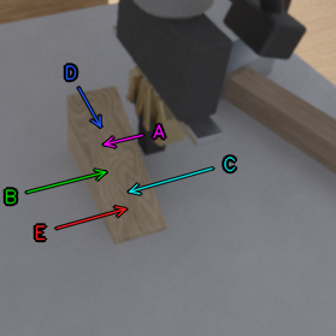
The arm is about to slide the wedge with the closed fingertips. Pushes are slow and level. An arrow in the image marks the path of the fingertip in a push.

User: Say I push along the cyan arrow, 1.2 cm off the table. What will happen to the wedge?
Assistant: It slides, and turns clockwise by about 25° (seen from above).
